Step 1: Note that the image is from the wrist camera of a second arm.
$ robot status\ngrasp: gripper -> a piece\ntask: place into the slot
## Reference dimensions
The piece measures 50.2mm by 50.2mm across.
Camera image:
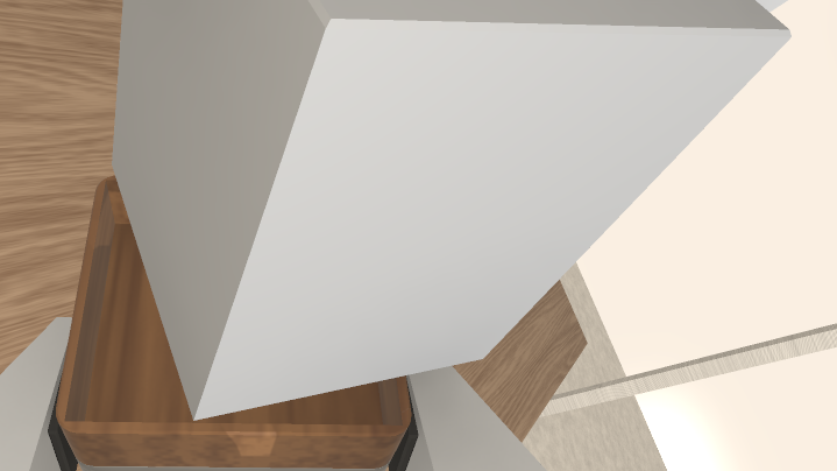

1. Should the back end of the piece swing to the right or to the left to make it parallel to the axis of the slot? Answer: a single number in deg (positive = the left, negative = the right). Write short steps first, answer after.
Leading end at (292, 261)
30 mm back along its center line: (353, 117)
If it were straight, that would be at (310, 115)
The difference has a component of 43.5 px to the right
At about 7.55 px/mm, that's 43.5 / 7.55 = 5.8 mm
Its back end leans asin(5.8 / 30) = 11° that way, so its leading end points to the left
Answer: +11
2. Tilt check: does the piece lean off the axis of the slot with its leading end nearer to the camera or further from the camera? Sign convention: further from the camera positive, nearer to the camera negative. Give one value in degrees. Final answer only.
-2
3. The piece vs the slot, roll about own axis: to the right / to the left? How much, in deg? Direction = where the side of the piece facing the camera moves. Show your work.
Across its leading end, its midline runs from (147, 279) to (415, 245)
Matched to the slot, that would run from (143, 238) to (429, 282)
So it's rolled about 19° to the right
Answer: 19° right
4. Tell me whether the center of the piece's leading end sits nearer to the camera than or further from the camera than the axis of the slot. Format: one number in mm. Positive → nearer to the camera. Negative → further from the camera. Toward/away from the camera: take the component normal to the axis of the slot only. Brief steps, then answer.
Leading end at (292, 261), slot at (237, 288)
Gap along the axis ≈ 7.5 mm
Pushed straight in, it lands at (289, 288)
Its miss has a component of 3.9 px further from the camera
Scale that way ≈ 4.46 px/mm
Offset = 3.9 / 4.46 = 0.9 mm
Answer: -0.9
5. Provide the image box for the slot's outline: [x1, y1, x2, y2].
[64, 179, 402, 425]
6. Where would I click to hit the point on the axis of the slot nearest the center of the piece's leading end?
(237, 261)
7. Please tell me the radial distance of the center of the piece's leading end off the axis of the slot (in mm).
9.3
